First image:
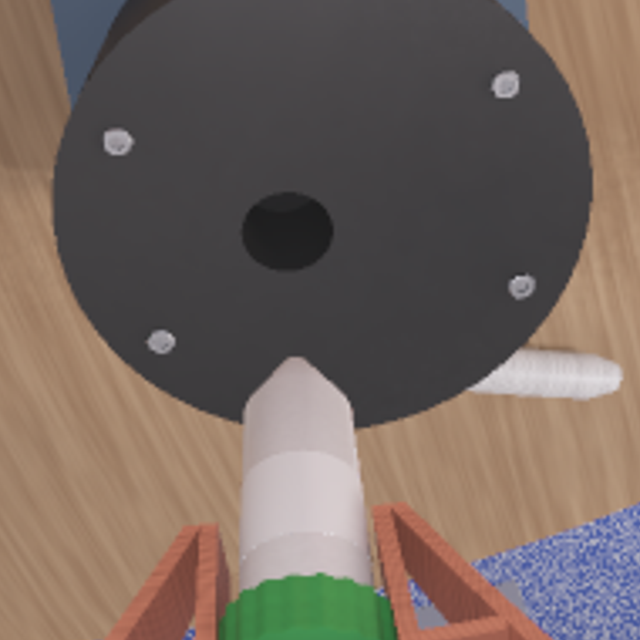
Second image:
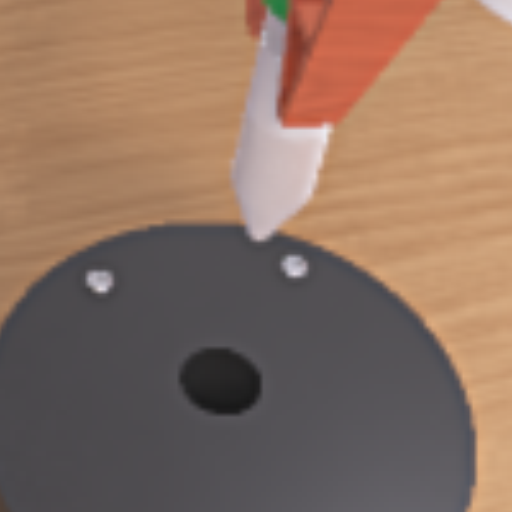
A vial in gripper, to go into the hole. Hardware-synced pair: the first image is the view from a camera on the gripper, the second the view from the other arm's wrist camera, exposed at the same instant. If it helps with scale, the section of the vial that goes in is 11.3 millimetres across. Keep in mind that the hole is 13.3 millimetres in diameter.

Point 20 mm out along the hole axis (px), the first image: (295, 302)
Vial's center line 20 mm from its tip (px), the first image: (300, 475)
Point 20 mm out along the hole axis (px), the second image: (242, 301)
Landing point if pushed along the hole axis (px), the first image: (281, 233)
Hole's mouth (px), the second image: (221, 381)
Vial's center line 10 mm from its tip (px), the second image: (271, 181)
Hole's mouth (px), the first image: (287, 232)
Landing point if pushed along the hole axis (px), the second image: (219, 376)
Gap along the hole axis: 34.4 mm

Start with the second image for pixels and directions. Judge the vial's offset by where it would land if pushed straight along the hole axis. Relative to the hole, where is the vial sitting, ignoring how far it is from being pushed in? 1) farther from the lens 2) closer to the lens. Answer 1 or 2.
1

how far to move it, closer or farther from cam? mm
closer, 0.8 mm
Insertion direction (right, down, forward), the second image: [-0.02, 0.54, 0.84]
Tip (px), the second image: (258, 232)
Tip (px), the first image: (295, 366)
